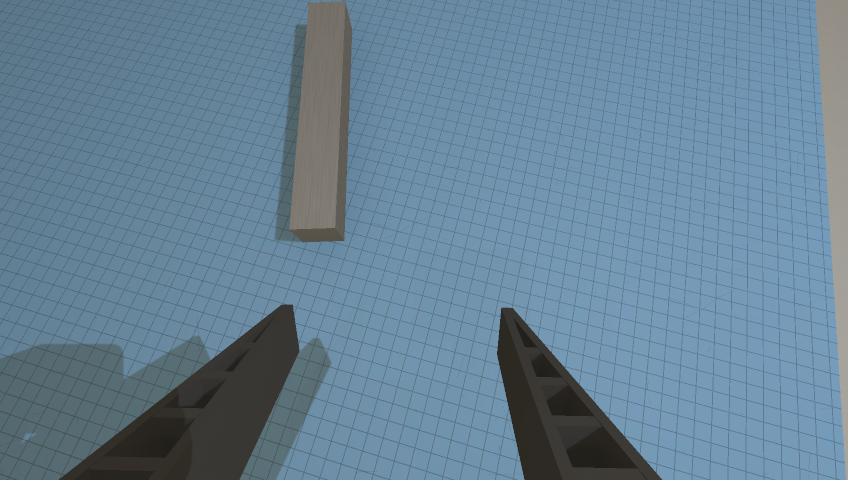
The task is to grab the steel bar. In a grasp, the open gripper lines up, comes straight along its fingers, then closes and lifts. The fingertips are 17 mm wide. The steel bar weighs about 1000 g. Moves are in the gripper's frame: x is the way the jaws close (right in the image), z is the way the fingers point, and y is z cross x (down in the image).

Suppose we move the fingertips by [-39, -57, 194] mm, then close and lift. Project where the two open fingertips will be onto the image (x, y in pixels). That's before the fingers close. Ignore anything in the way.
[324, 104] and [407, 104]

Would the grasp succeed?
No.

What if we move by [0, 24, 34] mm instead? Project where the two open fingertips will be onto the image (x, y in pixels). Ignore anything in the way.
[331, 329] and [480, 332]

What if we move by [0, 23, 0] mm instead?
[305, 387] and [493, 391]
